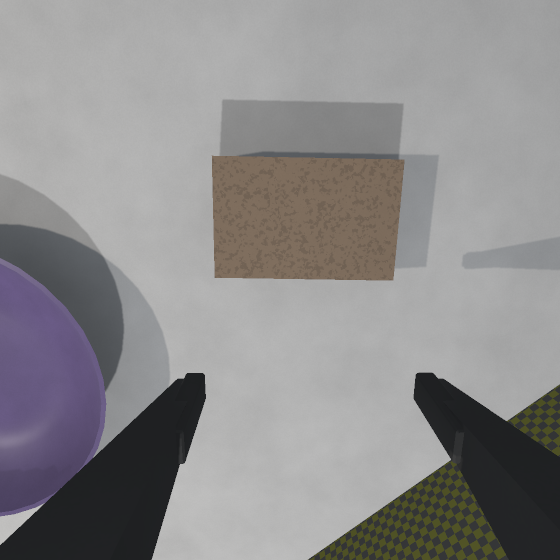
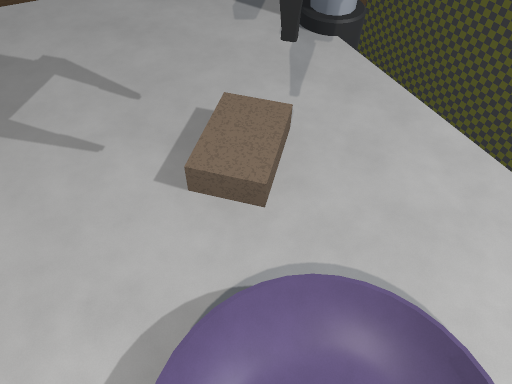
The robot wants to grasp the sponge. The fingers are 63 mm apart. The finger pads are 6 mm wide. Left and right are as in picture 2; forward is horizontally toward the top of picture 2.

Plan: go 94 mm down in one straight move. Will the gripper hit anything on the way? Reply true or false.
false
